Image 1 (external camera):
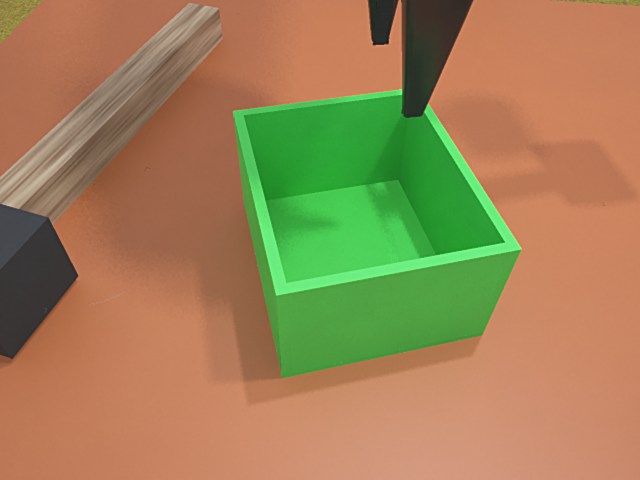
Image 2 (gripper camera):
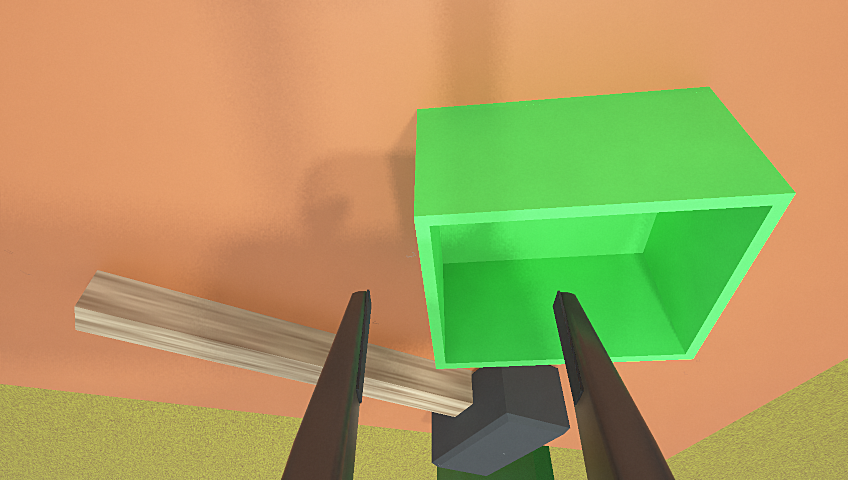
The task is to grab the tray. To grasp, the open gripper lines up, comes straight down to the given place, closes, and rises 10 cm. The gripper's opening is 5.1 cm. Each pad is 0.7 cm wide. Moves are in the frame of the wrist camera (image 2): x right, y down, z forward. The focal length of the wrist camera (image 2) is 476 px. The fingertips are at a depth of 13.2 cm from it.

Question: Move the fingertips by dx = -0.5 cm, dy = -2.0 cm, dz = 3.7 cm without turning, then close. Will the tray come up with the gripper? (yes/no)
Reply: yes

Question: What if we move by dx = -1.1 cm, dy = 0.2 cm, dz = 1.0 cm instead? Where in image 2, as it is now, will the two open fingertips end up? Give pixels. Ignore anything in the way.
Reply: [338, 298] and [509, 299]

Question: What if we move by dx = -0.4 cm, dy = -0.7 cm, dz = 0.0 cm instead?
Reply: [357, 272] and [542, 273]

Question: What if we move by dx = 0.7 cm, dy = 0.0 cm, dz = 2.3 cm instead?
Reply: [400, 288] and [557, 289]

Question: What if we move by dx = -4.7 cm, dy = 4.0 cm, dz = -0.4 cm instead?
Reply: [194, 446] and [383, 447]

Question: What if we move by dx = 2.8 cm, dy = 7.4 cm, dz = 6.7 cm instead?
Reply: [455, 455] and [577, 456]

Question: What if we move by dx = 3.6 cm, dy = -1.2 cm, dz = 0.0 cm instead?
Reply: [499, 254] and [684, 255]

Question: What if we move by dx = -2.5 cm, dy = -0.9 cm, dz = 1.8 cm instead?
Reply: [297, 263] and [458, 263]
